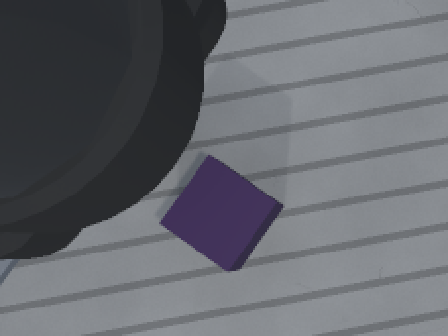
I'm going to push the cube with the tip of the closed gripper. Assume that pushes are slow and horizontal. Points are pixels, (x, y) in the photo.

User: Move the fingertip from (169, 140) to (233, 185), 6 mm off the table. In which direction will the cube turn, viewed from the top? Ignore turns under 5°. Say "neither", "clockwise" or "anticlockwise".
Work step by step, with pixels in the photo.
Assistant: In the photo, it goes mostly right.
The center of mass is at (224, 214). Projected to the push's height, it's at (228, 215).
The push's line passes above the center of mass.
Pushing right, above the center of mass, turns it clockwise.
Answer: clockwise
